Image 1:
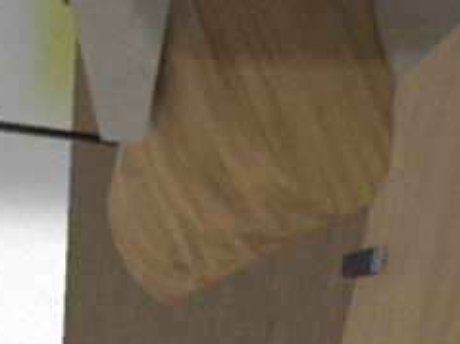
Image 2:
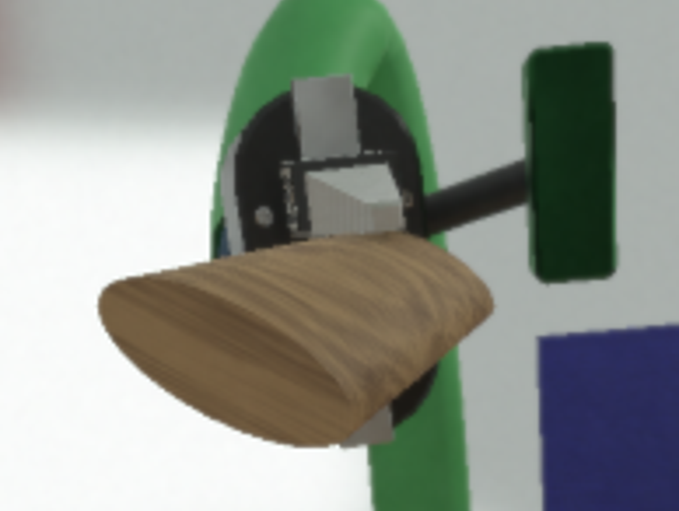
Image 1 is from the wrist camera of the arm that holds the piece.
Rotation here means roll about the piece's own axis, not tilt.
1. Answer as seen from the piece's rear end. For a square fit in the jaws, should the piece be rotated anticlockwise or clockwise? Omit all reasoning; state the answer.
Clockwise

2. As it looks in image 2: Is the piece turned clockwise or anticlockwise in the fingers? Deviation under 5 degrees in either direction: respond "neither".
Clockwise

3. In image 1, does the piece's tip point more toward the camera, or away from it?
Away
